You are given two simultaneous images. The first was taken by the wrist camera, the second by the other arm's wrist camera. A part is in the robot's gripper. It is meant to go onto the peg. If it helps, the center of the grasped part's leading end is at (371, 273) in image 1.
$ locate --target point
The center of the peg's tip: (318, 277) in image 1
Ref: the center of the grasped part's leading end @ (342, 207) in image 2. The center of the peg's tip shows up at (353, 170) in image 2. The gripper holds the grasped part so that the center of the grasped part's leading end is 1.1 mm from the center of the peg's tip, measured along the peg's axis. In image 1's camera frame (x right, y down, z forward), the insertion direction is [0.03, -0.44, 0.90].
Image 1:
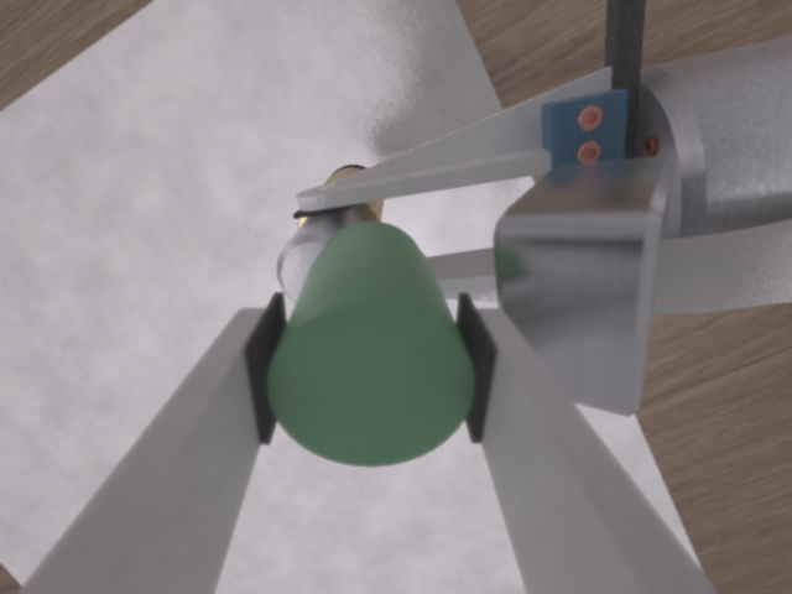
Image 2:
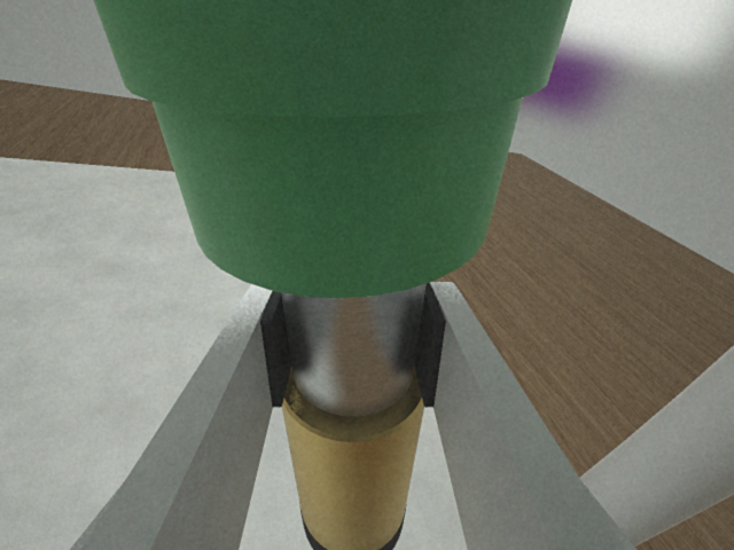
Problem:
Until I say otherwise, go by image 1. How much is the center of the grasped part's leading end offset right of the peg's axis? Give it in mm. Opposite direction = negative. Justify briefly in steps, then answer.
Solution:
Leading end at (371, 273), peg at (318, 277)
Gap along the axis ≈ 1.1 mm
Pushed straight on, it lands at (372, 271)
Its miss has a component of 49.7 px right
Scale that way ≈ 3.59 px/mm
Offset = 49.7 / 3.59 = 13.8 mm
Final answer: 13.8
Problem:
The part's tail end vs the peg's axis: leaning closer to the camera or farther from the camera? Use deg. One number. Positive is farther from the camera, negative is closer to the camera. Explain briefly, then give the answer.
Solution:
Leading end at (371, 273)
30 mm back along its center line: (371, 330)
If it were straight, that would be at (364, 331)
The difference has a component of 2.8 px closer to the camera
At about 4.18 px/mm, that's 2.8 / 4.18 = 0.7 mm
Its tail end leans asin(0.7 / 30) = 1° that way, so its leading end points farther from the camera
Final answer: -1
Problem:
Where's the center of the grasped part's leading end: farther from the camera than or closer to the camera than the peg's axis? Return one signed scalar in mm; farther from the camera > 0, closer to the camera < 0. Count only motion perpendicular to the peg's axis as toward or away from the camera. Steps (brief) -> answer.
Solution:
Image 1: leading end at (371, 273), peg at (318, 277)
Image 2: leading end at (342, 207), peg at (353, 170)
Let g be the gap along the axis, d the offset away from image 1's camera, and s the offset to the right in image 1
s ≈ 13.8 mm
In image 1 it looks -6.9 mm out along the axis: 0.44 g + 0.89 d - 0.13 s = -6.9
In image 2 it looks -3.8 mm out along the axis: 0.95 g + 0.15 d - 0.28 s = -3.8
Solving: g = 1.1 mm, d = -6.3 mm
Final answer: -6.3
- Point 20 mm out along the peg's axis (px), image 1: (303, 312)
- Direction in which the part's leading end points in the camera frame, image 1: [-0.02, -0.43, 0.90]
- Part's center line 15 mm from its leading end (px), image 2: (338, 40)
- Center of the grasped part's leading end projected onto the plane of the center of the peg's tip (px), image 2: (342, 216)
